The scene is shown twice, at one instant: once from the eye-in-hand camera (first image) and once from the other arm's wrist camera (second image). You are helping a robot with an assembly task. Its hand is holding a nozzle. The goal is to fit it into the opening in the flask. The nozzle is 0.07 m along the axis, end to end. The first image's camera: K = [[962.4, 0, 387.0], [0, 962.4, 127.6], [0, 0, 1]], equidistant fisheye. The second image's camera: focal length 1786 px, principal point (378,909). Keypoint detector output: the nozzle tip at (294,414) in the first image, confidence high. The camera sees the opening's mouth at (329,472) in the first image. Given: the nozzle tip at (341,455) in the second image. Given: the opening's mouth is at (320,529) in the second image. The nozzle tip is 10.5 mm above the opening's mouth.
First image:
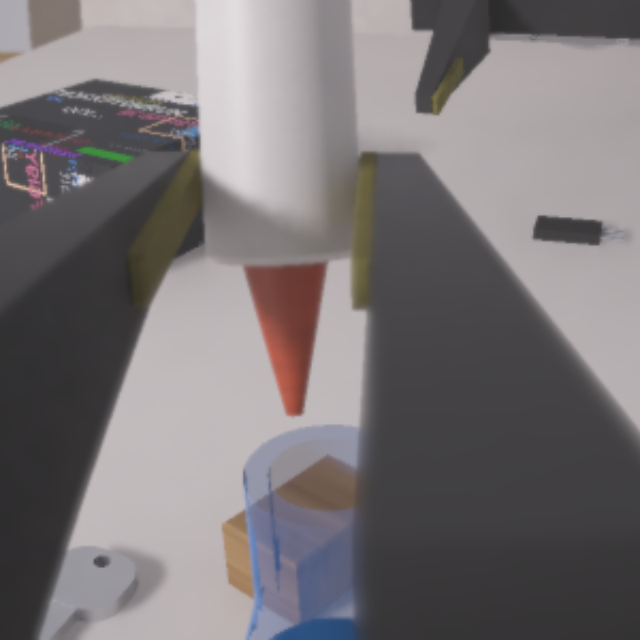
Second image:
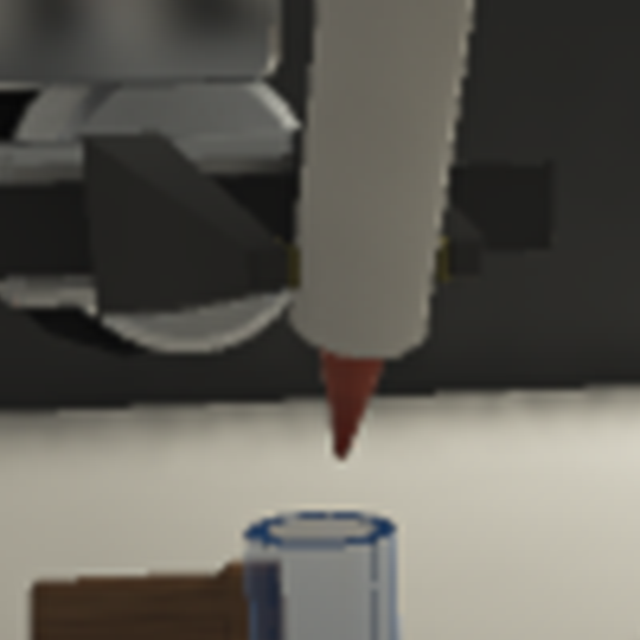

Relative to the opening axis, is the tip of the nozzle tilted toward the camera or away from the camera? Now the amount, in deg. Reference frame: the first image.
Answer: toward, 19°
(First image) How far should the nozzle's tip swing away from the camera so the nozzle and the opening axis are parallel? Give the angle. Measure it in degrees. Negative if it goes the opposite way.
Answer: 19
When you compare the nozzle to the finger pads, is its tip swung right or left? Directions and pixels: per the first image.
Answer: right
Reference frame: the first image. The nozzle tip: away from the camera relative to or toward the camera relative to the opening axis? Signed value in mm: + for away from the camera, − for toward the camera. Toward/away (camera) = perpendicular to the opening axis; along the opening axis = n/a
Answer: -1.2
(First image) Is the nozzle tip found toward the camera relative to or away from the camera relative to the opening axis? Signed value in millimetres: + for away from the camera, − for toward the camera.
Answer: -1.2
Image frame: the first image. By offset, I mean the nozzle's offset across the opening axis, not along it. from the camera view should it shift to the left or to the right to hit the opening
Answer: to the right
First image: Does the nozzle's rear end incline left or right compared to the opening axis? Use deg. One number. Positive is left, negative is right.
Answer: 1
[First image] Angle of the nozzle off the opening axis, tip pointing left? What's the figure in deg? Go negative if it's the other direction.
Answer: -1
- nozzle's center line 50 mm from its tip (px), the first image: (274,22)
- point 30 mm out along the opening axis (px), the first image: (324,272)
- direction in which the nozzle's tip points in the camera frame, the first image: [0.05, 1.00, -0.04]
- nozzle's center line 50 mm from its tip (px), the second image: (381,118)
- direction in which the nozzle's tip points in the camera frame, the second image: [-0.12, 0.73, 0.67]
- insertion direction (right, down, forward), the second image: [0.02, 0.90, 0.43]
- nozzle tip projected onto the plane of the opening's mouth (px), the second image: (343,524)
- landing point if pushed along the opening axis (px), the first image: (298,479)
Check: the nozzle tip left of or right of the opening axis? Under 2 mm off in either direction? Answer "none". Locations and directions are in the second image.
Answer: right
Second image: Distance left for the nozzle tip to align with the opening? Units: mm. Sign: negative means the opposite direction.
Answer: 3.6
